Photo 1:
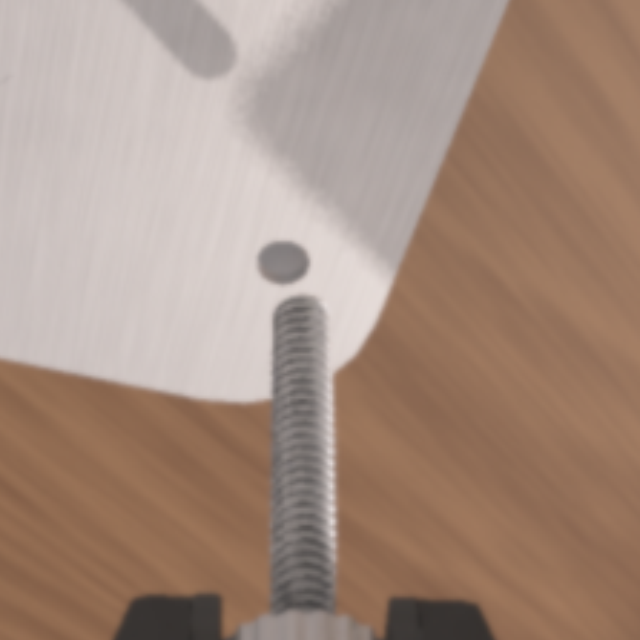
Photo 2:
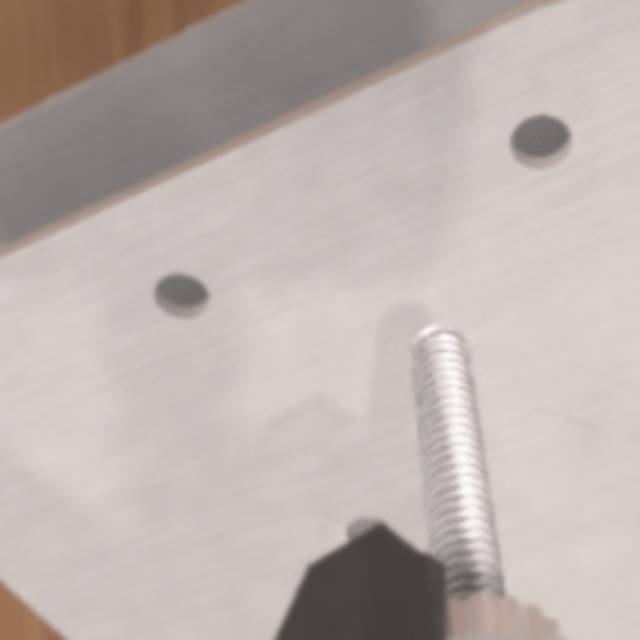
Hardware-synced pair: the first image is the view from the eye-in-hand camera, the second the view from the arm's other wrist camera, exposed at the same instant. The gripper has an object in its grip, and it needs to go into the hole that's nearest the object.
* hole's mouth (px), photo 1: (282, 262)
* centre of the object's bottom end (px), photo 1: (301, 314)
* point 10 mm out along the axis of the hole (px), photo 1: (282, 319)
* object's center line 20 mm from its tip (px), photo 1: (302, 473)
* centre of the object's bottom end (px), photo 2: (439, 348)
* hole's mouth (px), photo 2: (541, 142)
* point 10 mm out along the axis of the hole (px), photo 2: (544, 203)
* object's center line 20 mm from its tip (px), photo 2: (456, 489)
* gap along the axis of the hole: 23.6 mm
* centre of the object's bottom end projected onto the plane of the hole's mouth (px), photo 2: (440, 197)
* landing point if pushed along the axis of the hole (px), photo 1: (300, 172)

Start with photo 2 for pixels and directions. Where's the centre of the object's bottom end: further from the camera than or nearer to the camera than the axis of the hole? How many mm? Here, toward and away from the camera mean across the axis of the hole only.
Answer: 6.0 mm further

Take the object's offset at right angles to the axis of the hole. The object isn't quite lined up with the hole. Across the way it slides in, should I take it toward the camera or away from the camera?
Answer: toward

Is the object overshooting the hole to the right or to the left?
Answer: left

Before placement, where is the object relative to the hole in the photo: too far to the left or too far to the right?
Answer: It's too far to the left.

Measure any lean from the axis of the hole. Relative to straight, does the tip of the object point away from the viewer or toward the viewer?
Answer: away

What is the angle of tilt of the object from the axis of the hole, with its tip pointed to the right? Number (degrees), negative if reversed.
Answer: -5

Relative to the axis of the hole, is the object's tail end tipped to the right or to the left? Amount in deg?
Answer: 5° right
